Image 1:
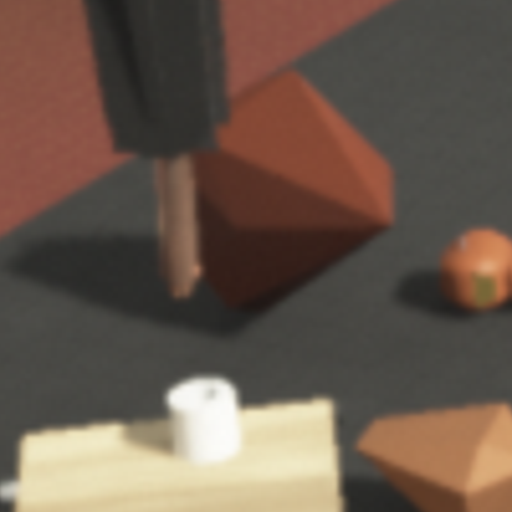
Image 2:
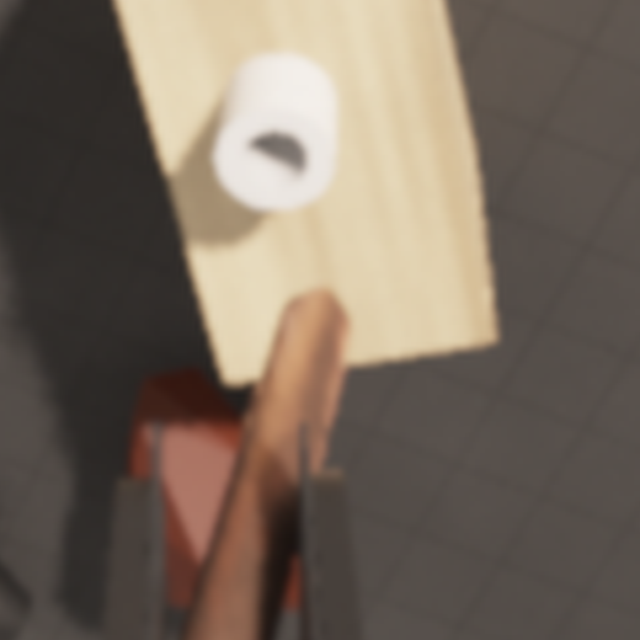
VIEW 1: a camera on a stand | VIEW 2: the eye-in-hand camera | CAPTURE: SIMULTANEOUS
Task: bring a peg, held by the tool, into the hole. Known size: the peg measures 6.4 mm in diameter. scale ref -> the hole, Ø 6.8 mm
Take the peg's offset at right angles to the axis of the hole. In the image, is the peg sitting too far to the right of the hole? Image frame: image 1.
No

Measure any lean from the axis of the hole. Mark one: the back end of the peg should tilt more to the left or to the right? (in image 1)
left

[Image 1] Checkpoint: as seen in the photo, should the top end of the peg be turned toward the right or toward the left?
left

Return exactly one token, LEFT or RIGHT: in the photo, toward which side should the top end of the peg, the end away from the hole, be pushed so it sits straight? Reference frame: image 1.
LEFT

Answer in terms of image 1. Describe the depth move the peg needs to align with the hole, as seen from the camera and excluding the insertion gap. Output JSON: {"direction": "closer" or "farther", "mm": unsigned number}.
{"direction": "farther", "mm": 4.7}

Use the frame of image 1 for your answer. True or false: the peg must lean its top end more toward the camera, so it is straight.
True

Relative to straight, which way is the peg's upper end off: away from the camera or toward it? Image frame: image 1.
Its upper end is off away from the camera.
